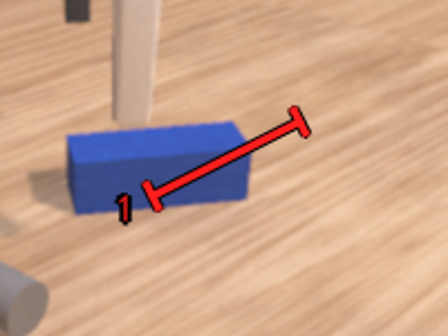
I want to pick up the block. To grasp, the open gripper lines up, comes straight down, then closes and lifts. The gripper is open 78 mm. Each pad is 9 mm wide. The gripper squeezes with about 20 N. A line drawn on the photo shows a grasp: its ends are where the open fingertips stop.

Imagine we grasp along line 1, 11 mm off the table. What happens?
It slips out as the fingers close.
